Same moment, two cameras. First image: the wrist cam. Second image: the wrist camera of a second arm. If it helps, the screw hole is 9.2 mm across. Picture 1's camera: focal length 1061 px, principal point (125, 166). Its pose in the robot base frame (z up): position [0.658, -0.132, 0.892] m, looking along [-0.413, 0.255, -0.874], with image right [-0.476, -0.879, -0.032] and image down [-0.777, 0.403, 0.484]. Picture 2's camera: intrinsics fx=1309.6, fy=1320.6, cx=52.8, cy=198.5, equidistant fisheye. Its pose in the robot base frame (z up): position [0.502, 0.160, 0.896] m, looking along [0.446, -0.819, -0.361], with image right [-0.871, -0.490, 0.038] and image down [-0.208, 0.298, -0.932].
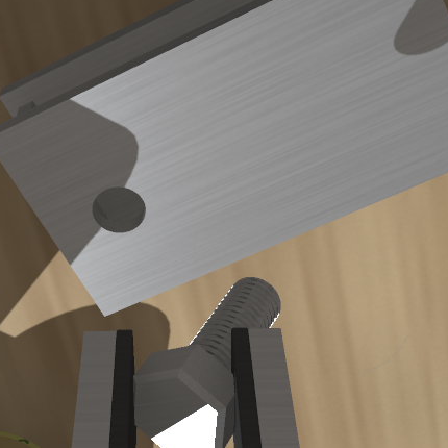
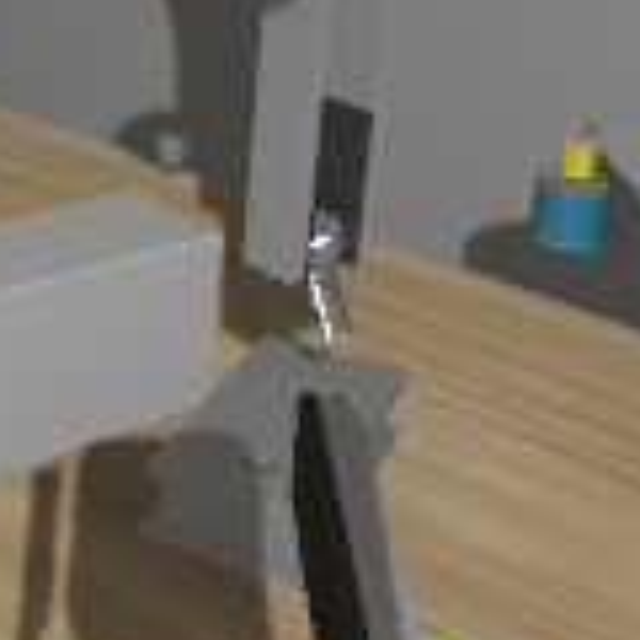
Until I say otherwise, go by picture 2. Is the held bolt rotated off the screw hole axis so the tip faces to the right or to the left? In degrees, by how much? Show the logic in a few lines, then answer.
Tip at (337, 330)
20 mm back along its center line: (317, 262)
If it were straight, that would be at (348, 249)
The difference has a component of 29.0 px to the left
At about 4.52 px/mm, that's 29.0 / 4.52 = 6.4 mm
Its back end leans asin(6.4 / 20) = 19° that way, so its tip points to the right
Answer: 19° right
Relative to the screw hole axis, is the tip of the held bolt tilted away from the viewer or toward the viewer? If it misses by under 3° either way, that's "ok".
Away
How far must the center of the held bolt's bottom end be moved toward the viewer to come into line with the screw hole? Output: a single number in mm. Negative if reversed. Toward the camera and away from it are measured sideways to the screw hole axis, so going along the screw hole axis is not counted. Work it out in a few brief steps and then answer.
Picture 2: tip at (337, 330), screw hole at (259, 462)
Picture 1: tip at (256, 299), screw hole at (118, 210)
Let g be the gap along the axis, d the offset away from picture 2's camera, and s the offset to the right in picture 2
s ≈ 13.6 mm
In picture 2 it looks 31.6 mm out along the axis: 0.85 g + 0.53 d - 0.01 s = 31.6
In picture 1 it looks 11.6 mm out along the axis: 0.52 g - 0.63 d + 0.57 s = 11.6
Solving: g = 27.2 mm, d = 16.3 mm
Answer: +16.3
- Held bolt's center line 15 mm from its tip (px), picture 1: (218, 354)
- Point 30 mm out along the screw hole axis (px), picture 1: (111, 317)
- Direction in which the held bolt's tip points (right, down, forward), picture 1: [0.44, -0.39, 0.81]
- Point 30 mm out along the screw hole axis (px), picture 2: (274, 344)
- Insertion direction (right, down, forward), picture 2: [-0.04, 0.93, 0.36]
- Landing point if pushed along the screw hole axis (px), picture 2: (322, 434)
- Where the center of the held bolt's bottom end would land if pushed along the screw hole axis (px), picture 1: (244, 203)
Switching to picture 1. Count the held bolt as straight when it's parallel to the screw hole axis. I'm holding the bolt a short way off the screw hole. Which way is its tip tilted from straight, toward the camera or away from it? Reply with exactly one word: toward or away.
away
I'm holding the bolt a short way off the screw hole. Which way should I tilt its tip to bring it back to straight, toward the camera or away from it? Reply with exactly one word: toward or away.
toward
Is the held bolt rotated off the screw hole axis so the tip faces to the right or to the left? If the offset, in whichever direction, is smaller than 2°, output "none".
Right
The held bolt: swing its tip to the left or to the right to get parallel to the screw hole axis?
Left
